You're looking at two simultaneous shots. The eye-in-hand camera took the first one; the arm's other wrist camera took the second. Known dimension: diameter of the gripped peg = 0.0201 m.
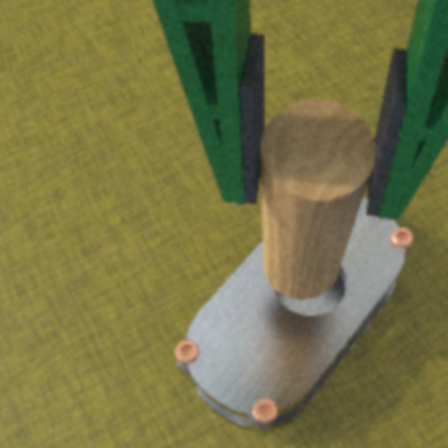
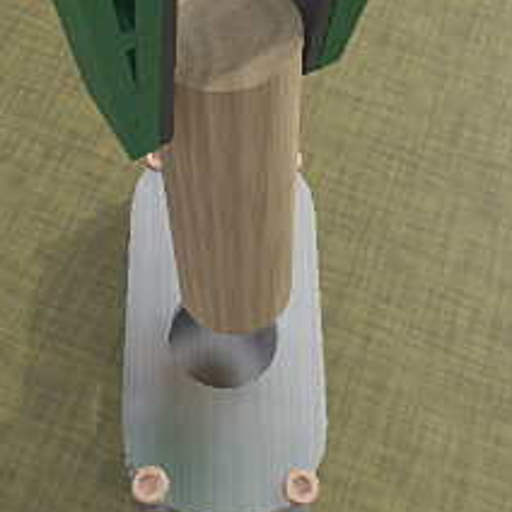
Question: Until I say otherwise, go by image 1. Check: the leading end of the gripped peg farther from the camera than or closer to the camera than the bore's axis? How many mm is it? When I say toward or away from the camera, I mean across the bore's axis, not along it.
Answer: 2.8 mm closer

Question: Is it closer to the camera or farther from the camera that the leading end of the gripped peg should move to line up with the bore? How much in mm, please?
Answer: 2.8 mm farther

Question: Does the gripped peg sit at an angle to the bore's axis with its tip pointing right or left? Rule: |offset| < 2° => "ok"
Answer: ok

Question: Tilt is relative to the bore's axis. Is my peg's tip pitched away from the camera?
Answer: Yes.

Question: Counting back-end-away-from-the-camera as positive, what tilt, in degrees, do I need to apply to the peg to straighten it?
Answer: 9 degrees
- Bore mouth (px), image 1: [310, 281]
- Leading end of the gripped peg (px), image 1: [301, 262]
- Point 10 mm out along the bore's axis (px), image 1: [312, 265]
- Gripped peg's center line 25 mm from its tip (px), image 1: [306, 228]
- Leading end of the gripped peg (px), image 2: [235, 284]
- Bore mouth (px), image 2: [223, 334]
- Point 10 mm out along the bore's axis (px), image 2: [227, 316]
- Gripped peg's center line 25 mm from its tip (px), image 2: [231, 206]
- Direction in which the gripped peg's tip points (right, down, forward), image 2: [0.05, 0.59, 0.81]
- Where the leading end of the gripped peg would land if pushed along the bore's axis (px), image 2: [229, 314]
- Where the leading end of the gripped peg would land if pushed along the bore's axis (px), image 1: [299, 289]
